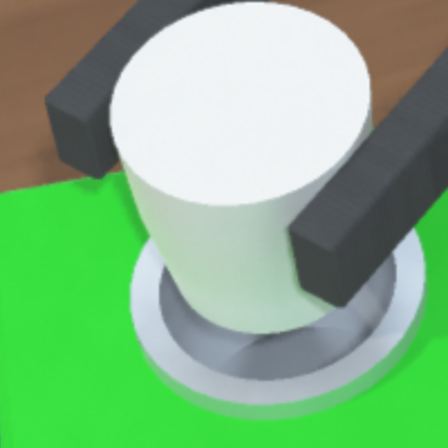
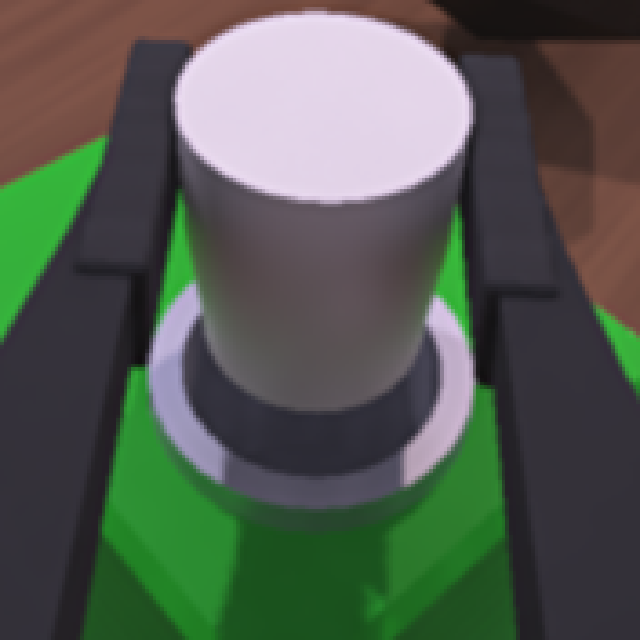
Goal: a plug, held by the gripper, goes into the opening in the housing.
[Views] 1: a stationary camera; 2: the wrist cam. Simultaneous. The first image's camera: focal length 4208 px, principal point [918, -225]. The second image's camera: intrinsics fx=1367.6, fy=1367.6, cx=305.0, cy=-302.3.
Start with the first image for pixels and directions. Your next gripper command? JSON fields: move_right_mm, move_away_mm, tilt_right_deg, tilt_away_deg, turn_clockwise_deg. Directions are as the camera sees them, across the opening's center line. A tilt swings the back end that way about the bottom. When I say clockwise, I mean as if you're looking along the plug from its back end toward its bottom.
{"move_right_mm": 0.0, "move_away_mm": 0.0, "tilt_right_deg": 0, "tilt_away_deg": 0, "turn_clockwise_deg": 0}
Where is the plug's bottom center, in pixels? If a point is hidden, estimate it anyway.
[271, 253]
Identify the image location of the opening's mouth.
[277, 282]
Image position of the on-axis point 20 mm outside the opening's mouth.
[258, 187]
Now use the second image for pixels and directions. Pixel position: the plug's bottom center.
[313, 320]
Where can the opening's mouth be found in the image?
[311, 361]
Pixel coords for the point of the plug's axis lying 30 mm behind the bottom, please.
[322, 106]
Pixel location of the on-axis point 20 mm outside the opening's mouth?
[317, 226]
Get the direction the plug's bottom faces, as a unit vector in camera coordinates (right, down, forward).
[-0.03, 0.93, 0.36]
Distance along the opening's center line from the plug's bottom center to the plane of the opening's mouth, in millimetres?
6.2 mm
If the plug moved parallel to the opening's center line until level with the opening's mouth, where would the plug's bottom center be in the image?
[311, 361]
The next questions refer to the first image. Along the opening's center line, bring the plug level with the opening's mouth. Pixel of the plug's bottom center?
[277, 282]
